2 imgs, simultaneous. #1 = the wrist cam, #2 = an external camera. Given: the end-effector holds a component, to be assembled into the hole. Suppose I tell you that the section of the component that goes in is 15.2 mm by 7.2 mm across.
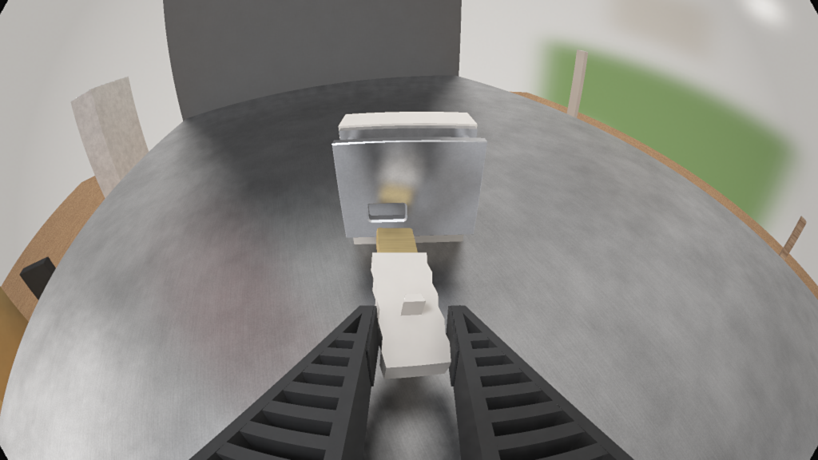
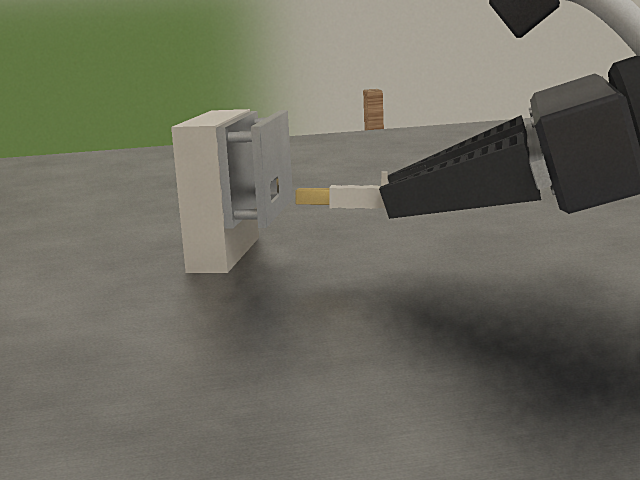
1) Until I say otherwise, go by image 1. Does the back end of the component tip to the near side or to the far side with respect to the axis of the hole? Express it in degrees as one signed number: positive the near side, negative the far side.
-2
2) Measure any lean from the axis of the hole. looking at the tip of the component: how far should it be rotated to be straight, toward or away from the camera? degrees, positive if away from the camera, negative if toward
+2°
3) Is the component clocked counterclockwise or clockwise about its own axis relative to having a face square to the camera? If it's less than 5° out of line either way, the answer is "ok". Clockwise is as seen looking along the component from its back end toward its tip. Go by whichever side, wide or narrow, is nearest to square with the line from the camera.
clockwise
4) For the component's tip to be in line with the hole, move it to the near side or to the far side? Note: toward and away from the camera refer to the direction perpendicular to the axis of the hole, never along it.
near side
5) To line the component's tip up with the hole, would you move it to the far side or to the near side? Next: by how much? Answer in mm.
near side, 4.0 mm
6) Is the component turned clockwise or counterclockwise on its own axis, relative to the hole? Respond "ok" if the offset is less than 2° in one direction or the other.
clockwise
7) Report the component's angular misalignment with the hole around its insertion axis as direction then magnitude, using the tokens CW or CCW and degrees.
CW 8
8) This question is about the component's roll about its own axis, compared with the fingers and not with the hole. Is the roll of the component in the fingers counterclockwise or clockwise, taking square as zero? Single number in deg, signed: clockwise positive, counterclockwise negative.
9
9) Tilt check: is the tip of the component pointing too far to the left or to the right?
left
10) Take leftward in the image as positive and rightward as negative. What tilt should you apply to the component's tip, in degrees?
-6°
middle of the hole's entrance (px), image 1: x=386, y=212
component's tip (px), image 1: x=393, y=234
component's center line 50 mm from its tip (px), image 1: x=411, y=337
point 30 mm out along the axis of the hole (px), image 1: x=385, y=258
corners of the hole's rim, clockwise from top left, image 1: x=367, y=205, x=405, y=204, x=405, y=220, x=369, y=221
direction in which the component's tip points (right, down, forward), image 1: [-0.15, -0.64, 0.75]
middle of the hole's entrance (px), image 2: x=274, y=189
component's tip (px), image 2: x=296, y=196
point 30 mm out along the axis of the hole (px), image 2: x=334, y=188
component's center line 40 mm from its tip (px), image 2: x=377, y=196
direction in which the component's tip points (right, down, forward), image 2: [-1.00, -0.01, 0.06]
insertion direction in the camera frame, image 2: [-0.98, 0.01, 0.18]
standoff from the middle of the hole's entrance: 10.3 mm
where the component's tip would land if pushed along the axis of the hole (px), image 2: x=276, y=196
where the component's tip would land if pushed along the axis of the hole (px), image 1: x=393, y=220
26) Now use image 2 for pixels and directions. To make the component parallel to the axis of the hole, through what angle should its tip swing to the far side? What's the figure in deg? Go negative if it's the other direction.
7
